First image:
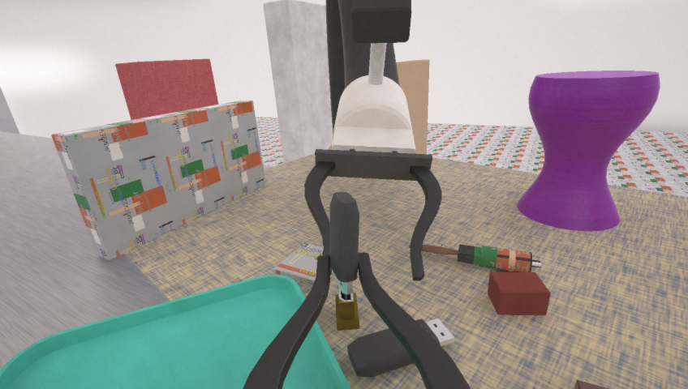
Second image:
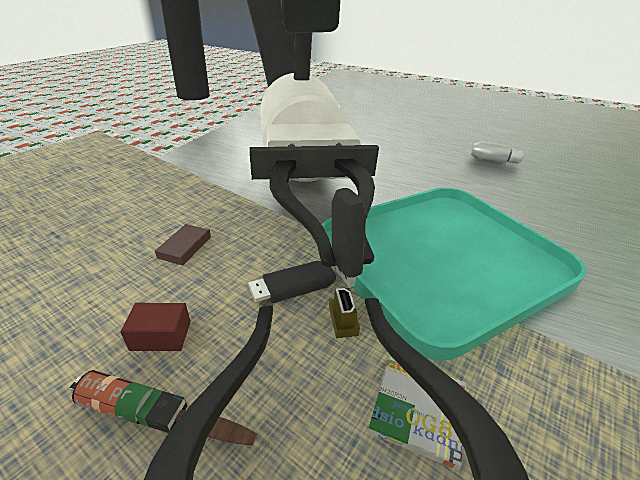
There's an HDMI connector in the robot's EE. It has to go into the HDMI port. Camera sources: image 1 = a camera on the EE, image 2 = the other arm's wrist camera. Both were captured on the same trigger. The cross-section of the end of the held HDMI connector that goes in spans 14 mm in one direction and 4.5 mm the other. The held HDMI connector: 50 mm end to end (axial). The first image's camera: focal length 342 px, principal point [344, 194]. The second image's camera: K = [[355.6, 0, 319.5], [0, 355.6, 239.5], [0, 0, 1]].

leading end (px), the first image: [343, 286]
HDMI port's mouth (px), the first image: [345, 291]
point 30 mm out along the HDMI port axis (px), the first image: [342, 243]
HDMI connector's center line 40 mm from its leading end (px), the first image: [344, 216]
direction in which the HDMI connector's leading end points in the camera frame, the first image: [-0.01, 0.93, 0.36]
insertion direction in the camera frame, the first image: [0.06, 0.93, 0.37]
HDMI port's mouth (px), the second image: [345, 299]
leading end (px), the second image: [346, 278]
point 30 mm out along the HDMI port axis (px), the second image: [351, 255]
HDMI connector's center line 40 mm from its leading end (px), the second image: [348, 214]
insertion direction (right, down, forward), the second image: [-0.05, 0.80, 0.60]
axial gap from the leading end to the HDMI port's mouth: 8.5 mm
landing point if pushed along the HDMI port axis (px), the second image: [345, 289]
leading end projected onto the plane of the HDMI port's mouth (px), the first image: [344, 300]
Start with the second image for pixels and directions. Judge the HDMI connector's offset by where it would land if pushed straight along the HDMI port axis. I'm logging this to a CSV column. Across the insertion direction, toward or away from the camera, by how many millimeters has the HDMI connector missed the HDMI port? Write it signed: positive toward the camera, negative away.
-7.1
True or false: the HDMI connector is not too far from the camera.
False
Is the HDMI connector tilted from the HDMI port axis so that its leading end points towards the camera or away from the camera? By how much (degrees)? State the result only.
away, 2°
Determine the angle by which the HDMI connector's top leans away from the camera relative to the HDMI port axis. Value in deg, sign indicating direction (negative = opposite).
-2
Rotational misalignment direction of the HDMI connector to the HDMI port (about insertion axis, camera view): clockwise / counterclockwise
counterclockwise
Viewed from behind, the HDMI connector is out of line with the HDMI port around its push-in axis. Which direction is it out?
Counterclockwise
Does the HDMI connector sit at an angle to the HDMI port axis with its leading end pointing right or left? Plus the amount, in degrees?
right, 4°
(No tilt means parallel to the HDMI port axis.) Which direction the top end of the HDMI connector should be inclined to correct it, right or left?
It should be inclined to the right.
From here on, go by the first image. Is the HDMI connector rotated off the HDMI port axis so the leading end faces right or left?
left
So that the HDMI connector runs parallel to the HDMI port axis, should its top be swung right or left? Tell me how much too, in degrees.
left, 4°
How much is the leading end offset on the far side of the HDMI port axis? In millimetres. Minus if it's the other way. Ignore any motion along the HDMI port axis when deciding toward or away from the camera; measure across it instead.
-7.1
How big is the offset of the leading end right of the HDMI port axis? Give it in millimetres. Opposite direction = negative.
-1.1
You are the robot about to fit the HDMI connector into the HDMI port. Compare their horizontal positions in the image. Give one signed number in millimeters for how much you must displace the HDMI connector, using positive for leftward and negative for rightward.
-1.1 mm
